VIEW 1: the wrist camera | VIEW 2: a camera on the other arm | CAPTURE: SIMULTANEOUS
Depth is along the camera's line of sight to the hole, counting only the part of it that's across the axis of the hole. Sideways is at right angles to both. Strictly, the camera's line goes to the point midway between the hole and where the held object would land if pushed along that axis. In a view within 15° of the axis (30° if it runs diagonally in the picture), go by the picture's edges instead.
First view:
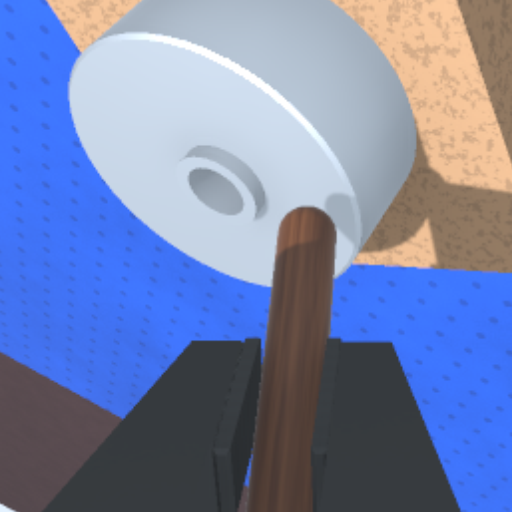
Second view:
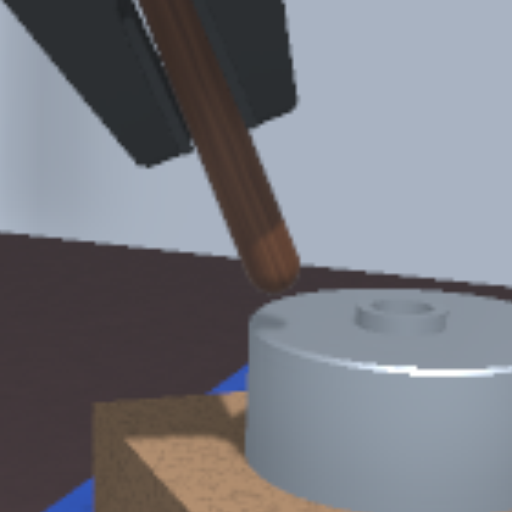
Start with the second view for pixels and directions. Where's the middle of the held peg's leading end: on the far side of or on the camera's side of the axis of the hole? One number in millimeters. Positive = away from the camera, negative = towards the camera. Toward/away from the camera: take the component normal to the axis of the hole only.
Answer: -7.9
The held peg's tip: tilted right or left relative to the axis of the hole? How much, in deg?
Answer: Right, 24°
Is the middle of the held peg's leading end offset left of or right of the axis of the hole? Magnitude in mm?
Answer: Left, 17.8 mm
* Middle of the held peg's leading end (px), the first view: (309, 213)
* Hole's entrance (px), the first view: (215, 192)
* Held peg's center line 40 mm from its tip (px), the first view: (286, 471)
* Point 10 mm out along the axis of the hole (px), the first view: (179, 235)
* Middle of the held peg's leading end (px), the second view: (282, 291)
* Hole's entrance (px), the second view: (402, 306)
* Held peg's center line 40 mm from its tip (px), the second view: (180, 34)
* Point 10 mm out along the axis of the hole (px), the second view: (406, 242)
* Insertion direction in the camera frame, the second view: [-0.05, 0.98, 0.17]
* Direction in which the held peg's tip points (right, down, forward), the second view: [0.36, 0.92, 0.14]
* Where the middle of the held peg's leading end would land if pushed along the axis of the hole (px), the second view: (281, 313)
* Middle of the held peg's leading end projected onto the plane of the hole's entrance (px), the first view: (320, 198)
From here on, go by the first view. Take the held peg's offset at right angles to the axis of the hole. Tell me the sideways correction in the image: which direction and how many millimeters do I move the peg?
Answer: Left, 12.5 mm
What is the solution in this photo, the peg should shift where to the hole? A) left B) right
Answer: A
